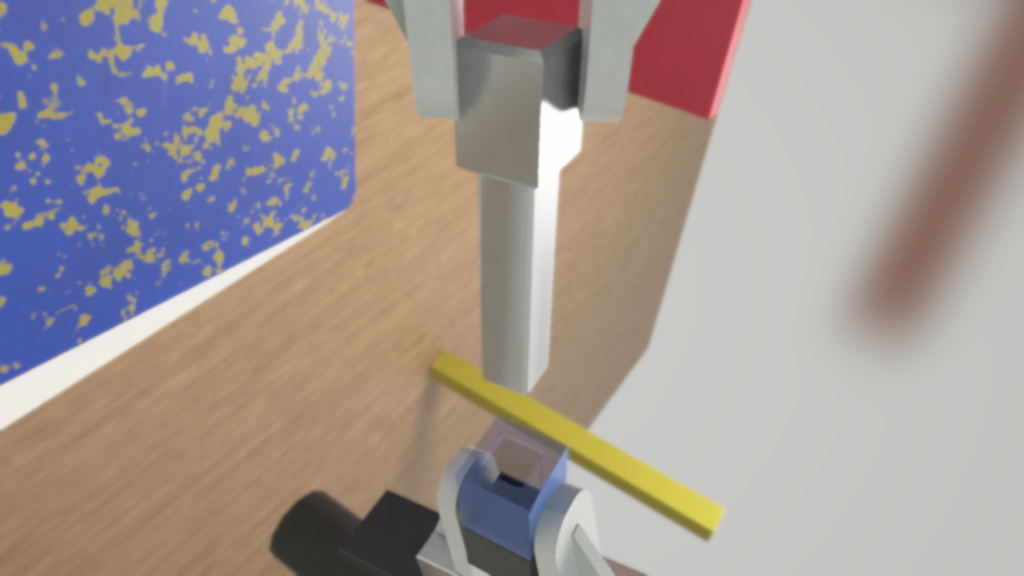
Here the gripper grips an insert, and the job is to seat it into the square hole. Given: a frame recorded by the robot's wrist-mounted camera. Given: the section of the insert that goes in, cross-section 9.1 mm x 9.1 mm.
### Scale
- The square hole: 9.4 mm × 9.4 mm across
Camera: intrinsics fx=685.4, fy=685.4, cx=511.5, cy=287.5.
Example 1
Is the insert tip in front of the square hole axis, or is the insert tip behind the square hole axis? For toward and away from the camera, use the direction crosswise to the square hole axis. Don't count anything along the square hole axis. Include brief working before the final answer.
Tip at (515, 370), square hole at (512, 460)
Gap along the axis ≈ 28.2 mm
Pushed straight in, it lands at (518, 463)
Its miss has a component of 3.7 px toward the viewer
Scale that way ≈ 4.15 px/mm
Offset = 3.7 / 4.15 = 0.9 mm
Answer: in front
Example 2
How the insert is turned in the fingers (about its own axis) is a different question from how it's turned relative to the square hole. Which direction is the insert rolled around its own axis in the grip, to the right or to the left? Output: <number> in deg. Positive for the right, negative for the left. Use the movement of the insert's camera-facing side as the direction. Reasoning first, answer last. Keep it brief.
Across its tip, its midline runs from (493, 361) to (538, 379)
Square in the fingers, that would run from (489, 370) to (541, 370)
So it's rolled about 28° to the left
Answer: -28
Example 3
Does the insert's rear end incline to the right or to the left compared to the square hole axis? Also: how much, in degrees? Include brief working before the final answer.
Tip at (515, 370)
50 mm back along its center line: (519, 98)
If it were straight, that would be at (506, 108)
The difference has a component of 14.5 px to the right
At about 7.66 px/mm, that's 14.5 / 7.66 = 1.9 mm
Its rear end leans asin(1.9 / 50) = 2° that way, so its tip points to the left
Answer: 2° right
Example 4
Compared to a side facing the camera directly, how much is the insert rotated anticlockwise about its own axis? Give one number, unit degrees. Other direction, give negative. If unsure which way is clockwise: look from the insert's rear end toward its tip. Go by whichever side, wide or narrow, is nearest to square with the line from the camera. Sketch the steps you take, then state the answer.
Across its tip, its midline runs from (493, 361) to (538, 379)
Square to the camera, that would run from (489, 370) to (541, 370)
So it's rolled about 28° clockwise
Answer: -28
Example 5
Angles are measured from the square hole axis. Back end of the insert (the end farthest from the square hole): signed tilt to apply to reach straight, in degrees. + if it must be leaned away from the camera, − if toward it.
-3°
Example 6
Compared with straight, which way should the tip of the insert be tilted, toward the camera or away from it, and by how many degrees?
Away from the camera, 3°
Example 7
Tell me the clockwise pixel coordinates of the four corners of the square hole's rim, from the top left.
(503, 434), (543, 452), (521, 487), (480, 468)
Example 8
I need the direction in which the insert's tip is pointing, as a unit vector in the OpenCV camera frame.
[-0.01, 0.79, 0.61]
